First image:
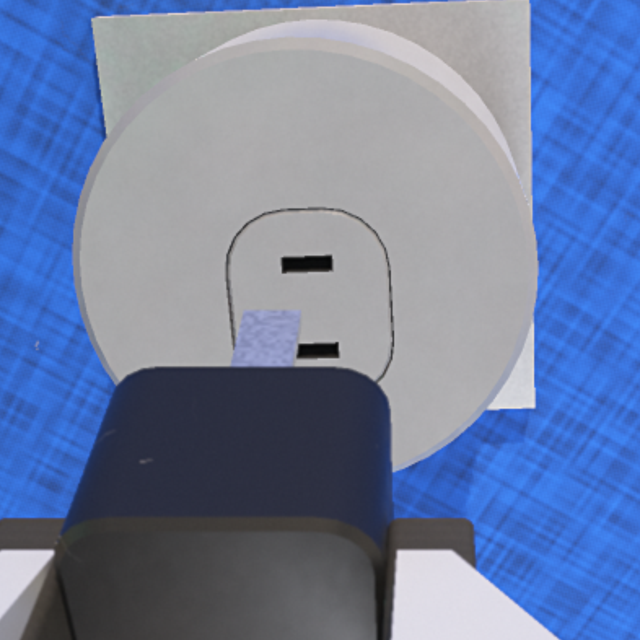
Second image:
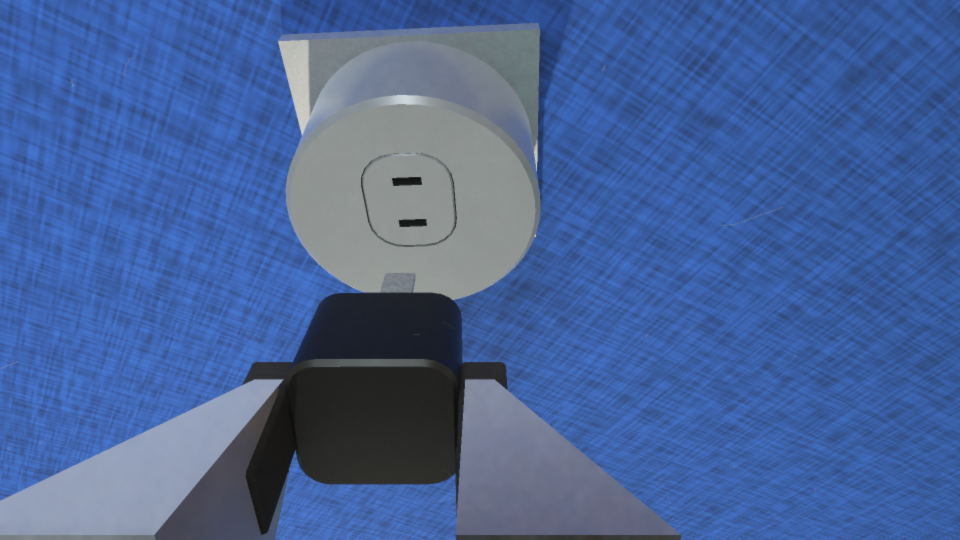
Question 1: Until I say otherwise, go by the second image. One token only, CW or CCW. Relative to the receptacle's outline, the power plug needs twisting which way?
CCW
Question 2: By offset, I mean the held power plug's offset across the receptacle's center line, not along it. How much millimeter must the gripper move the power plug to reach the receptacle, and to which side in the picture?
1.1 mm to the left
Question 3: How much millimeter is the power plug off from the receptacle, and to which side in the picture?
1.1 mm to the right
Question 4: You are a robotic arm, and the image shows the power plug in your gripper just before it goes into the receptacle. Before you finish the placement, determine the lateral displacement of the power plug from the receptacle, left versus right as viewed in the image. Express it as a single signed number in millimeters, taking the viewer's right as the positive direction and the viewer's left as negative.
+1.1 mm
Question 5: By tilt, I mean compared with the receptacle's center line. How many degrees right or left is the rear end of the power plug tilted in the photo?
3° left.
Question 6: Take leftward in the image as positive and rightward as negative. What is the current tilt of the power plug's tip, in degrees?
-3°
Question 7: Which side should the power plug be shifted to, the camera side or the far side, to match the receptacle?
The camera side, 3.6 mm.
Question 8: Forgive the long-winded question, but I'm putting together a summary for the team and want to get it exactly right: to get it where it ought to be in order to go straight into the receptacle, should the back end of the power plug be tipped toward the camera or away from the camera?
Away
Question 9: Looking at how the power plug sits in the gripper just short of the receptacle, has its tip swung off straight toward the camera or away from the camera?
Its tip has swung 14° away from the camera.
